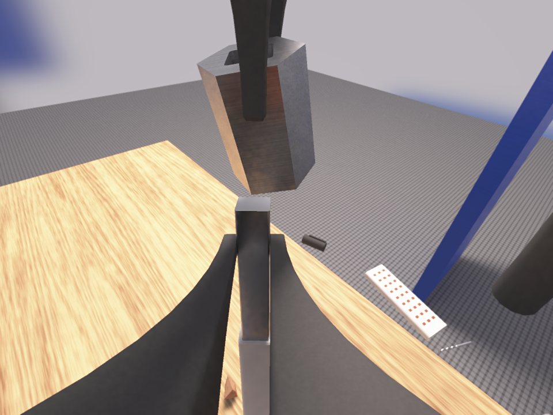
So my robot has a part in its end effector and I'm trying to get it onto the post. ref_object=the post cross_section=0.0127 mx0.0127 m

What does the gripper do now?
Tilt the part's tail end 11° right and 19° to the far side, pivoting on its leading end. Shift the part 8 mm left and 4 mm to the near side. Then guide it straight on.
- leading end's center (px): (274, 169)
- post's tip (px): (253, 203)
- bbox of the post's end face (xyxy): [234, 196, 270, 211]
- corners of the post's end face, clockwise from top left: (238, 196), (270, 197), (269, 211), (234, 210)
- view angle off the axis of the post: 66°
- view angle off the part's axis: 54°
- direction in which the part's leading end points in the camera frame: [0.16, 0.71, 0.69]
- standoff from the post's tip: 12 mm
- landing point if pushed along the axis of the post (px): (273, 199)
